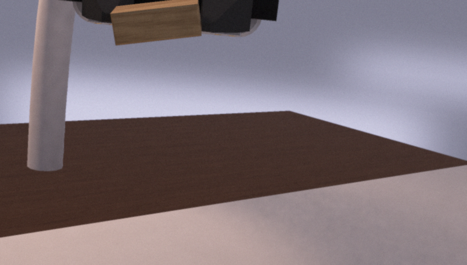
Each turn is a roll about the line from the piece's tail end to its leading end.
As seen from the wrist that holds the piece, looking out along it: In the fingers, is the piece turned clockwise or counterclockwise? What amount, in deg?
Clockwise, 12 degrees
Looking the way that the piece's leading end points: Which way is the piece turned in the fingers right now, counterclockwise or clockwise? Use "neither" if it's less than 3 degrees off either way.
Clockwise
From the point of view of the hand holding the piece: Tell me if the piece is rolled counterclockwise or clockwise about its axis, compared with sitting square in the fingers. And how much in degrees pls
Clockwise, 12 degrees
